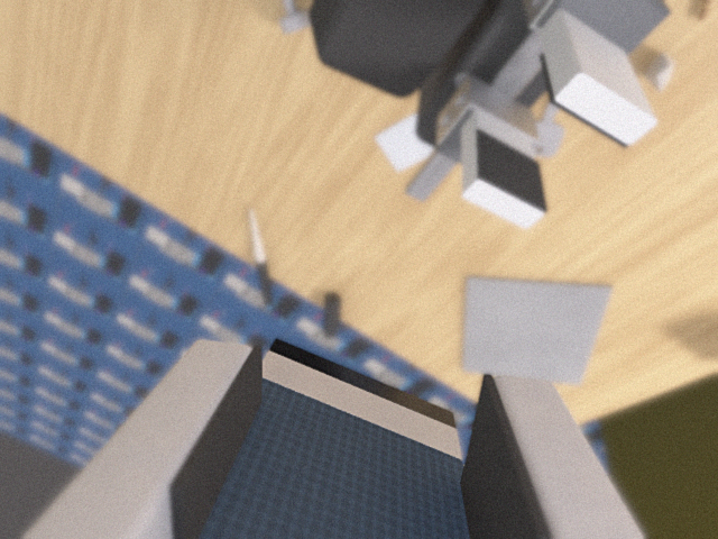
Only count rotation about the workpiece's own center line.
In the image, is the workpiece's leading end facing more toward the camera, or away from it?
Away

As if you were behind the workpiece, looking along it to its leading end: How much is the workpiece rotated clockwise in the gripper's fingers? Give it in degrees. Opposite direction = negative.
18

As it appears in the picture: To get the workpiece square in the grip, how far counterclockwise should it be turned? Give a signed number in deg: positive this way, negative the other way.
18
